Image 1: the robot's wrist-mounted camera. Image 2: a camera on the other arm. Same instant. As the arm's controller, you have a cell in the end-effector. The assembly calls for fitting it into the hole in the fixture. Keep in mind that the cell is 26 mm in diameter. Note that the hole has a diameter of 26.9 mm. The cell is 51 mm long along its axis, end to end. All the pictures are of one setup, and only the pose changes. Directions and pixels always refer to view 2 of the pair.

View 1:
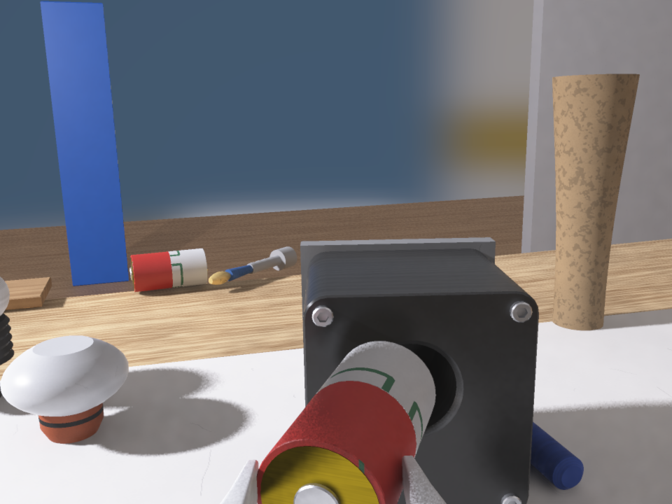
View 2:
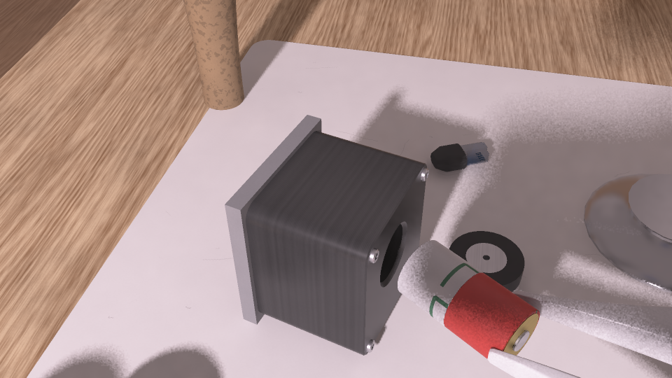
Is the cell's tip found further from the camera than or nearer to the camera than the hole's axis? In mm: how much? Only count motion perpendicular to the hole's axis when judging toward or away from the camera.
nearer, 11.2 mm
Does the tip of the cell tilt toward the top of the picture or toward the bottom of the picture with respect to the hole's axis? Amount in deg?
up, 15°
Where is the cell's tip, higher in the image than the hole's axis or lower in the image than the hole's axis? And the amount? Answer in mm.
lower, 1.3 mm
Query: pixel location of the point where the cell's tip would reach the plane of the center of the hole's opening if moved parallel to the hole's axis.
(387, 255)

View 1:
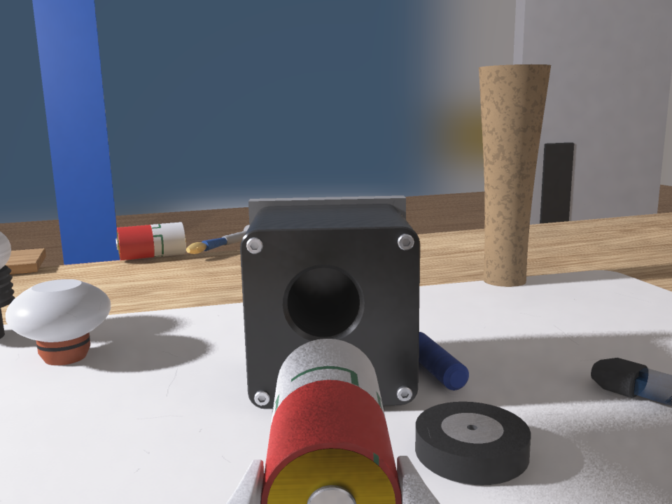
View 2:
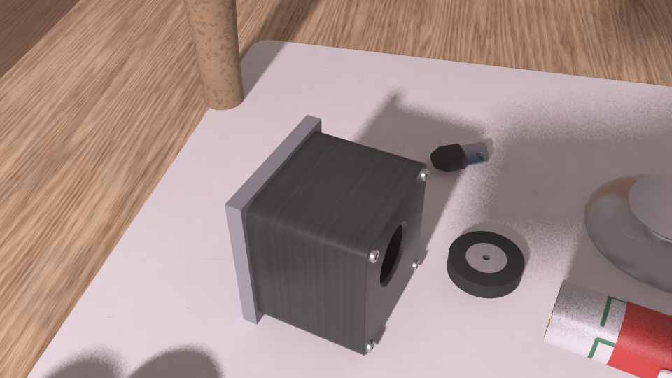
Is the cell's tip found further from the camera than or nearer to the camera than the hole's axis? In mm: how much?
nearer, 0.1 mm
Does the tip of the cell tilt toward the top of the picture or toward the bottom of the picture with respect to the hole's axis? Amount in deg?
0°
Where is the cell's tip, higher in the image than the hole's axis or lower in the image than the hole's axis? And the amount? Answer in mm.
higher, 0.3 mm
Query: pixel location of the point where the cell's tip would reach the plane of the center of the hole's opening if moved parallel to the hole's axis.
(394, 253)

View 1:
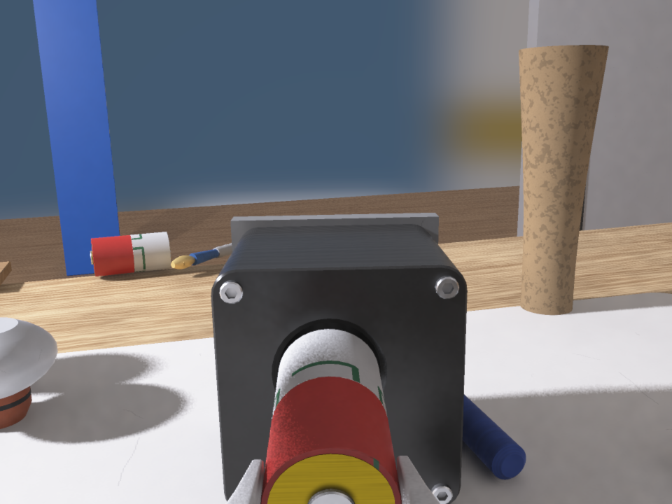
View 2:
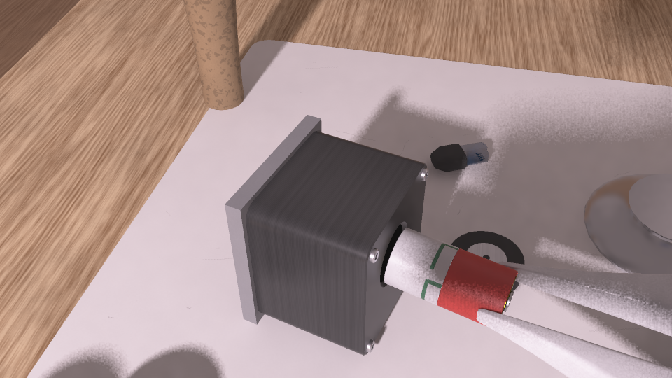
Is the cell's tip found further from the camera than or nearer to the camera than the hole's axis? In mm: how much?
nearer, 0.3 mm
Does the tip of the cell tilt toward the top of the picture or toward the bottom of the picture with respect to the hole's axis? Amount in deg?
up, 3°
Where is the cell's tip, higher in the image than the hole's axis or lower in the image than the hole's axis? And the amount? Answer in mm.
0.0 mm
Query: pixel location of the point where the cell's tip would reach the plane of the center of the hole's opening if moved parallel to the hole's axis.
(393, 254)

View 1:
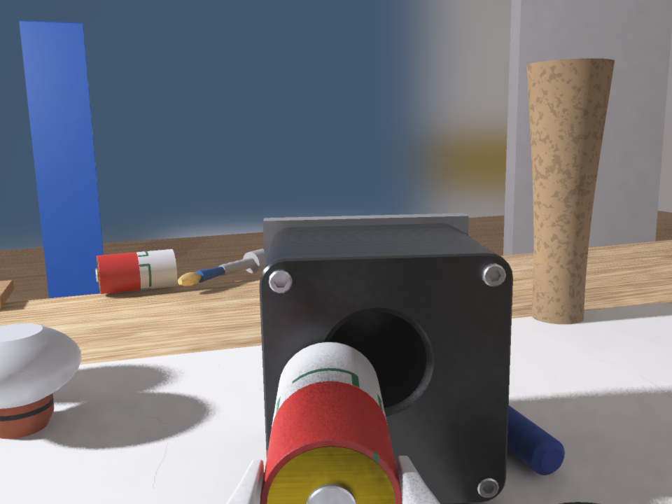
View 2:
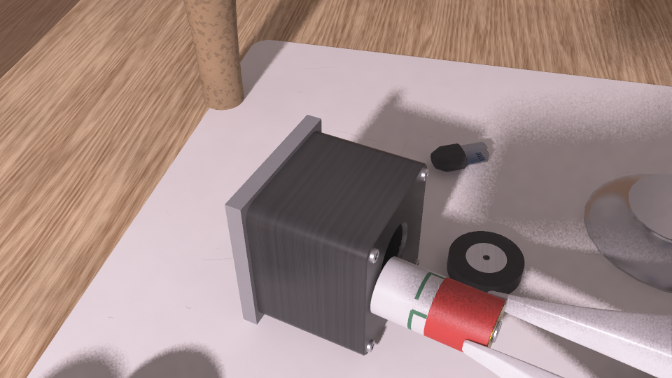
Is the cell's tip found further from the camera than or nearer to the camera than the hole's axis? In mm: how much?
nearer, 3.3 mm
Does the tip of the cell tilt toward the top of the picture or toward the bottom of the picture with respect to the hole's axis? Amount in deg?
up, 2°
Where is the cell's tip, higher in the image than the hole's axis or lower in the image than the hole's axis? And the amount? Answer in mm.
lower, 13.7 mm
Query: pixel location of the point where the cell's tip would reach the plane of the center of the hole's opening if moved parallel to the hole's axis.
(381, 283)

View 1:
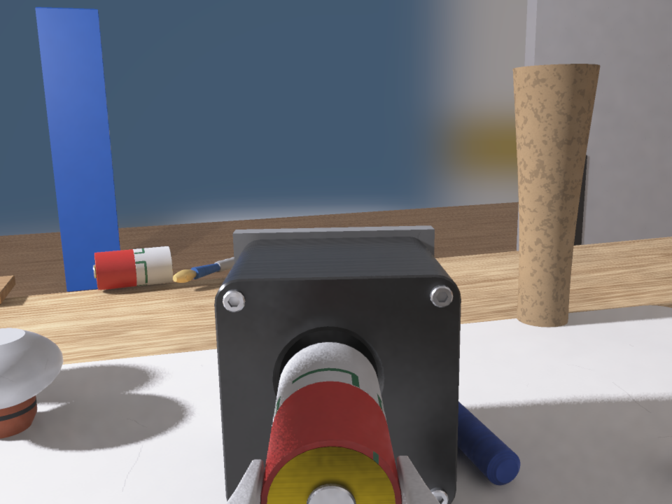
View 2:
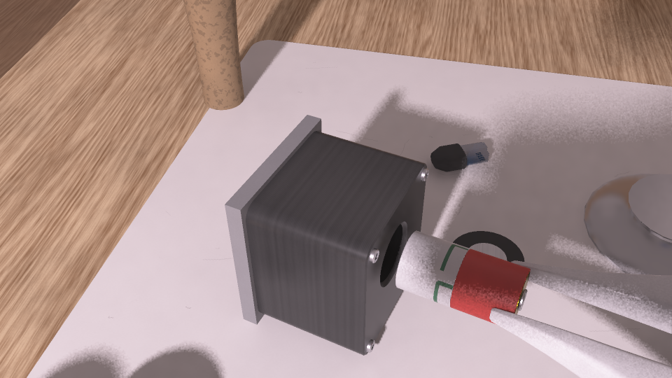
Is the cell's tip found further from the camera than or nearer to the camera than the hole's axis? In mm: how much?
0.0 mm
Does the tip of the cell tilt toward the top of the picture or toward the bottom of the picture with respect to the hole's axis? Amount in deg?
0°
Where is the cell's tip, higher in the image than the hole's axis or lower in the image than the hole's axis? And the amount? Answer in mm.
0.0 mm
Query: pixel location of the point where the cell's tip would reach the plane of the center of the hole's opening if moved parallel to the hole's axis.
(394, 254)

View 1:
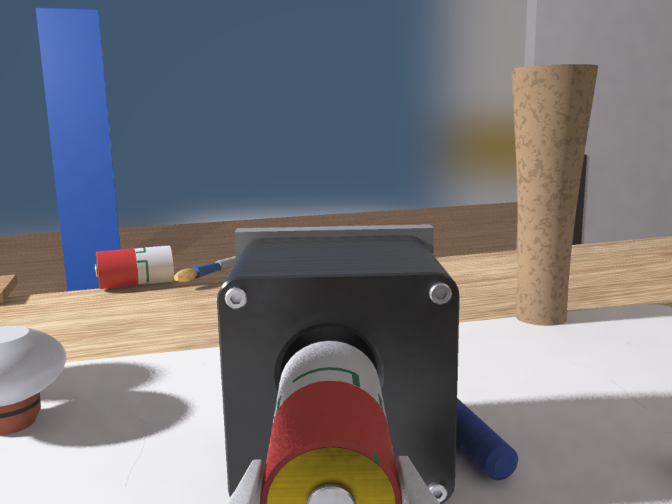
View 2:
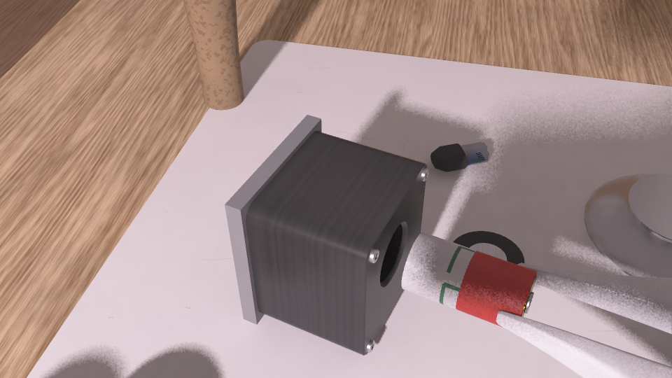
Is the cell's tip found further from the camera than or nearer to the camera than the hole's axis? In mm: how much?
nearer, 0.3 mm
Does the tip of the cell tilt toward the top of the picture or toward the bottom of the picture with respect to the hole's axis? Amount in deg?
up, 1°
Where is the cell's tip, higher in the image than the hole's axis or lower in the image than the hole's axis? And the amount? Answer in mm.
higher, 0.3 mm
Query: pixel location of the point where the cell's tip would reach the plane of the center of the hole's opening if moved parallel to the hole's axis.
(394, 253)
